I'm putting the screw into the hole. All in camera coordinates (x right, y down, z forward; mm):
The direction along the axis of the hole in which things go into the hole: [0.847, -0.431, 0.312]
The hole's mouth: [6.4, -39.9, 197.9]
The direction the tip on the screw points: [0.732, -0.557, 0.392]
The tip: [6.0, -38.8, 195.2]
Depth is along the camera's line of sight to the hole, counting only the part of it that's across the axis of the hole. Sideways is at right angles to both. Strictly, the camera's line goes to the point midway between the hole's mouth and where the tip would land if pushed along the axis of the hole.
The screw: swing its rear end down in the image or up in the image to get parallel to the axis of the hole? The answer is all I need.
Up
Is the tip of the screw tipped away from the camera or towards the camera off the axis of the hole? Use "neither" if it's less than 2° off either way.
Away
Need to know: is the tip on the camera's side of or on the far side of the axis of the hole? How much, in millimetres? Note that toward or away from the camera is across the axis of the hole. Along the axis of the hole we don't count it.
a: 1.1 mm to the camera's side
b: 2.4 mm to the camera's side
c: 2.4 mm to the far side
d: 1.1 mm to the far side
b
